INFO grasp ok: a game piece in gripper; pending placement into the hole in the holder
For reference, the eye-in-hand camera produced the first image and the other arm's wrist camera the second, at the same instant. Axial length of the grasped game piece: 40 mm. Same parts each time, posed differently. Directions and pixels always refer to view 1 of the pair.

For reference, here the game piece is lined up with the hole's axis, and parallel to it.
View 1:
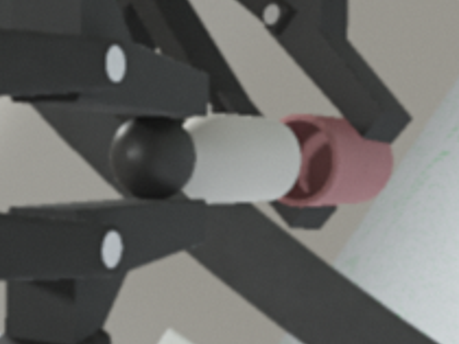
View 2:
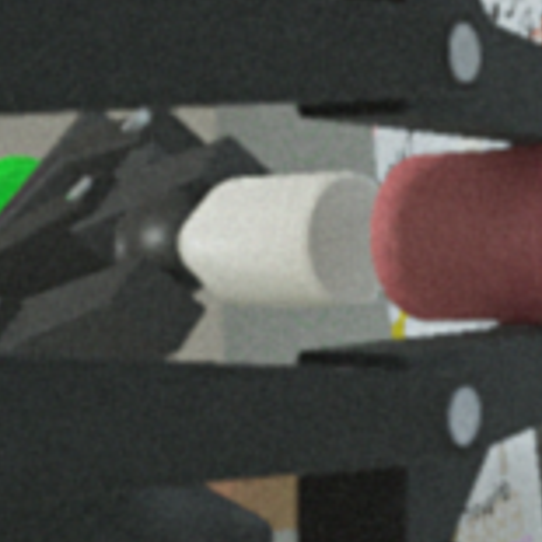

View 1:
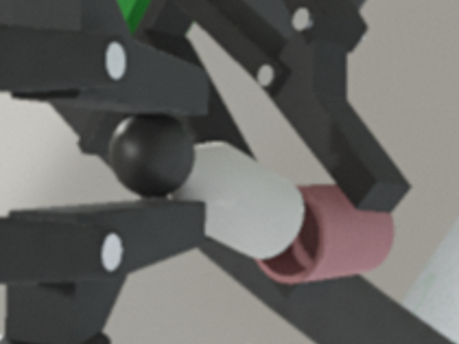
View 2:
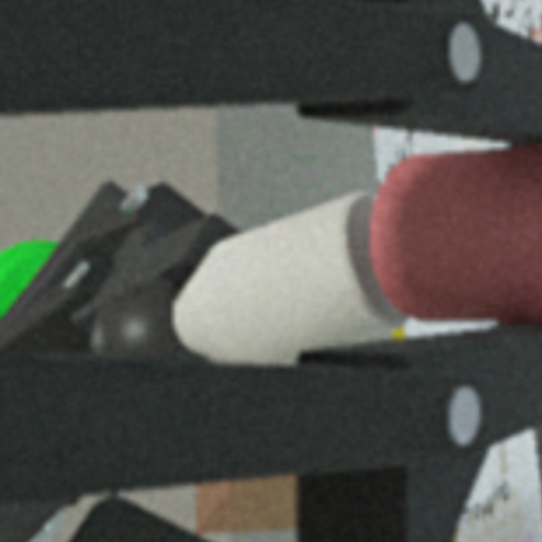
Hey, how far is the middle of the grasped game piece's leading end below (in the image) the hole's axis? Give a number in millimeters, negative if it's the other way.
-3.2
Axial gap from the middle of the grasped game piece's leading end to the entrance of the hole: 4.6 mm

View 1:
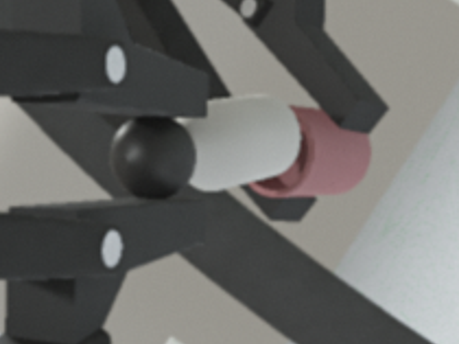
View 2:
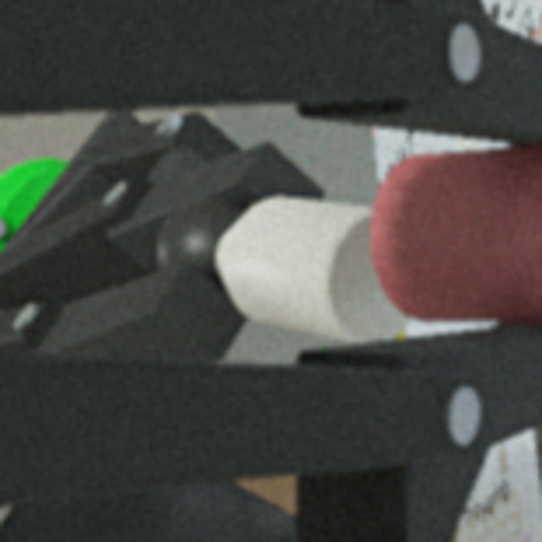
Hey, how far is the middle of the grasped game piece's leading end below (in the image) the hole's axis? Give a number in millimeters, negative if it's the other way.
-3.0
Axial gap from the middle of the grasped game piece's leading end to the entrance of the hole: 7.9 mm
